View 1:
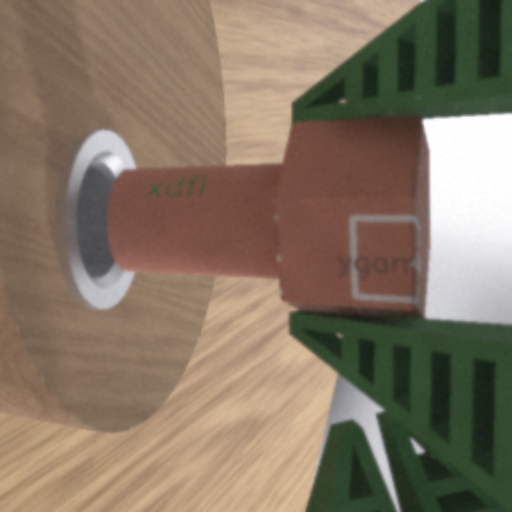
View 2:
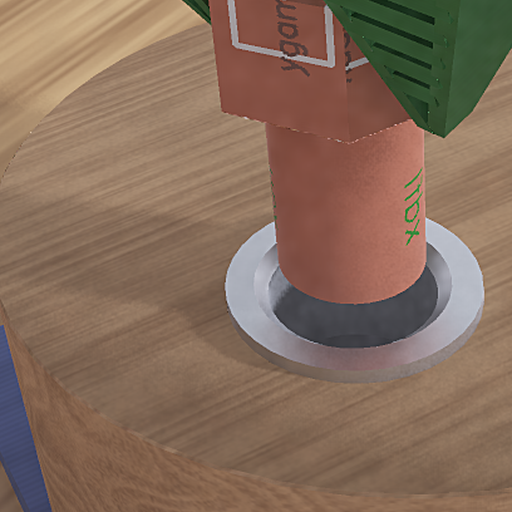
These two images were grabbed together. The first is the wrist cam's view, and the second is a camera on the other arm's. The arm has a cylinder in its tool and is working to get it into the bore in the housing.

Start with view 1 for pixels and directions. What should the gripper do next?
It's lined up and straight, so slide it straight in.
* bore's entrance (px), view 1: (107, 219)
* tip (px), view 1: (128, 220)
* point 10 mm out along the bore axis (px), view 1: (163, 220)
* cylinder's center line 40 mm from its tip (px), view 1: (402, 222)
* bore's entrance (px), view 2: (350, 279)
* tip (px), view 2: (350, 255)
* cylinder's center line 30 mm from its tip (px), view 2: (338, 43)
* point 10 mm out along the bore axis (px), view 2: (346, 216)
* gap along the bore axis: 3.8 mm
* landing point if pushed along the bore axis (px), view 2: (352, 278)
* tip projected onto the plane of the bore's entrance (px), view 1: (108, 219)
